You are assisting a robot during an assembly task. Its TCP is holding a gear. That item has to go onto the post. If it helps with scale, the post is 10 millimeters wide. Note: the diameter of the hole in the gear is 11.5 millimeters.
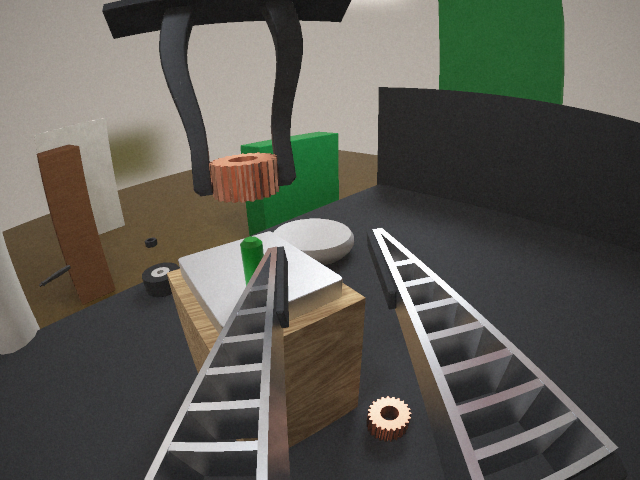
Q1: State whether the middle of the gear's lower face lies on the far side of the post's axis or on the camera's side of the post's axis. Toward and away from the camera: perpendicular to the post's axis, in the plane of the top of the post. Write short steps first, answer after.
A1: Bottom at (246, 192), post at (250, 239)
Gap along the axis ≈ 22.7 mm
Pushed straight on, it lands at (252, 244)
Its miss has a component of 5.3 px towards the camera
Scale that way ≈ 0.97 px/mm
Offset = 5.3 / 0.97 = 5.5 mm
So: Camera's side
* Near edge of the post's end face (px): (251, 242)
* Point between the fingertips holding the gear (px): (245, 189)
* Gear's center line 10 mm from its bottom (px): (243, 167)
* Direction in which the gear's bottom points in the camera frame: [0.03, 0.91, 0.42]
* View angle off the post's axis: 66°
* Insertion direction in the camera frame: [0.02, 0.91, 0.42]
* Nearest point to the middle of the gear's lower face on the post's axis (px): (245, 188)
